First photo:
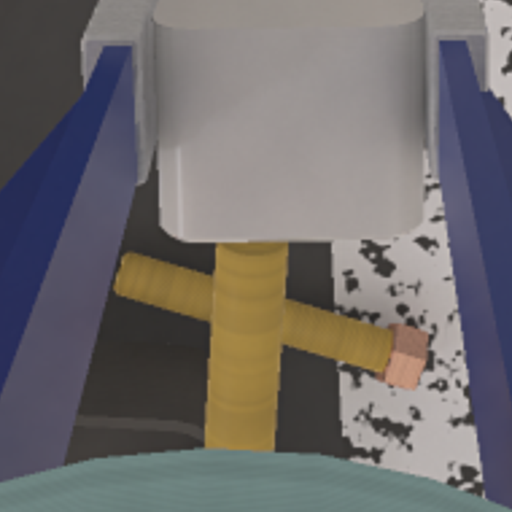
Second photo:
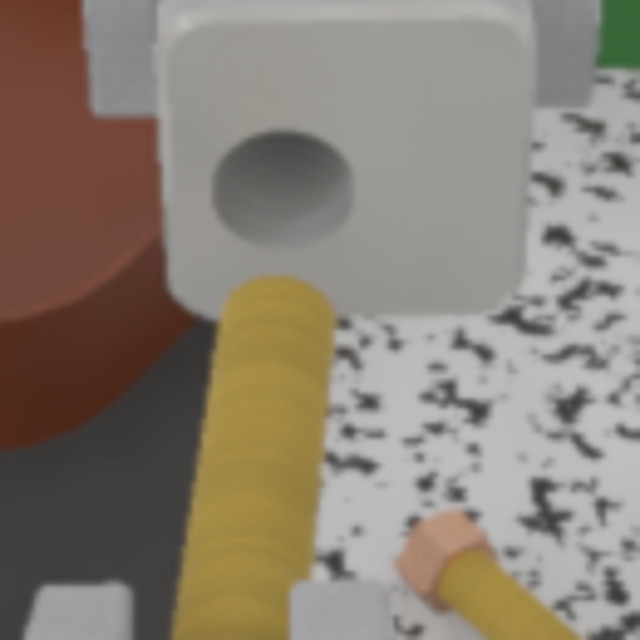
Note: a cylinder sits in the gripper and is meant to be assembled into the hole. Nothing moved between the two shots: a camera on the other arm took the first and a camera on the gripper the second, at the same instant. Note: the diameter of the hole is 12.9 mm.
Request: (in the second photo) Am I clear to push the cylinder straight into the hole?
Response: No. Tilt the cylinder's tail end 5° right, pivoting on its tip. Move the cylinder 5.4 mm towards the camera. Then push it straight in.
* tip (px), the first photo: x=253, y=230
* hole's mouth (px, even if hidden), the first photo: x=253, y=176
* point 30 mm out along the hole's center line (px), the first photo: x=258, y=383
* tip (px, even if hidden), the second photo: x=279, y=312
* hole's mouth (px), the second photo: x=283, y=191
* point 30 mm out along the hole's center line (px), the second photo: x=286, y=412
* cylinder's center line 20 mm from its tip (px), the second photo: x=260, y=466
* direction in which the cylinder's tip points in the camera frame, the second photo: [0.06, -0.61, 0.79]
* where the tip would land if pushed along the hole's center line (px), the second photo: x=278, y=241
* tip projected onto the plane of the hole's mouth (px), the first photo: x=251, y=159
